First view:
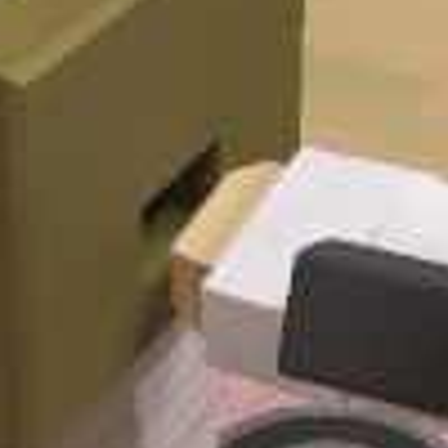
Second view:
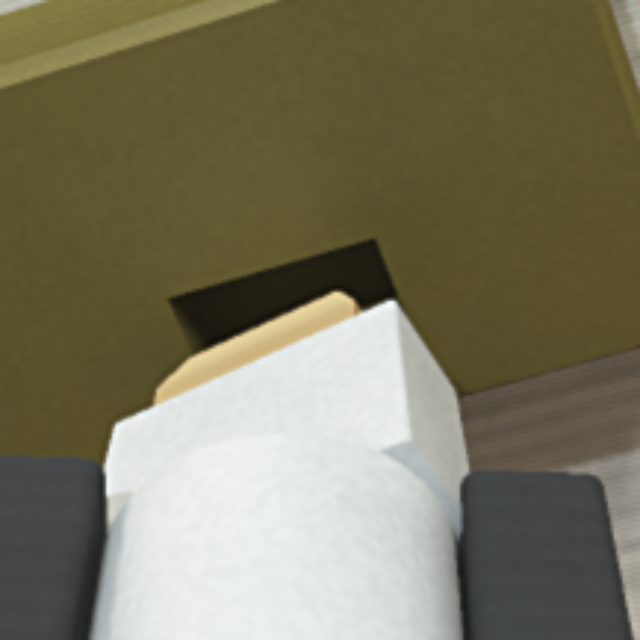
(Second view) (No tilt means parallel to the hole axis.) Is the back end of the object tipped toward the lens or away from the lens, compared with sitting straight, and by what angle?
Away from the lens, 2°
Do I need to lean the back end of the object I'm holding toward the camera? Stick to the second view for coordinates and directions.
Yes.
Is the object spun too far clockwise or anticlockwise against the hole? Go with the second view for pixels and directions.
anticlockwise
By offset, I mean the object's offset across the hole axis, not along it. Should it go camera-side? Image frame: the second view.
Yes.
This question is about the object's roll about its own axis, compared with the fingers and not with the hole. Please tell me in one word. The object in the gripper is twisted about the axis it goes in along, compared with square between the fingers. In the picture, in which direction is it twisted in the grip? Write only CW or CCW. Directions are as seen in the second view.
CCW
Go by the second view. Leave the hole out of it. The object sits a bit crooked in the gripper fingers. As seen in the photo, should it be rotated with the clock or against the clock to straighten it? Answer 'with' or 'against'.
with
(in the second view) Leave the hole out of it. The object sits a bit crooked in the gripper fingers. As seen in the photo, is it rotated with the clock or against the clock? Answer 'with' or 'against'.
against
